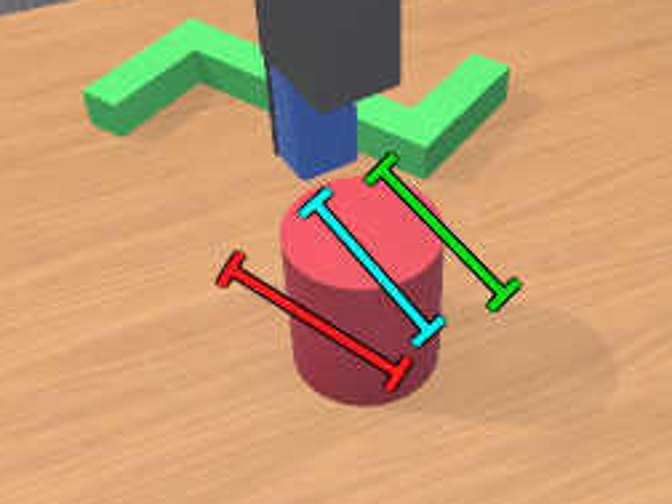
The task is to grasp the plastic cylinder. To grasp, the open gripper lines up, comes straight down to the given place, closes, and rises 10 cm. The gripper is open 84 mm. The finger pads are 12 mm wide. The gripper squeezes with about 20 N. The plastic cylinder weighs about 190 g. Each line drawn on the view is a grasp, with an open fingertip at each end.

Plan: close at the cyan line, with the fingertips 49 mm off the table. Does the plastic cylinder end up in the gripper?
Yes.
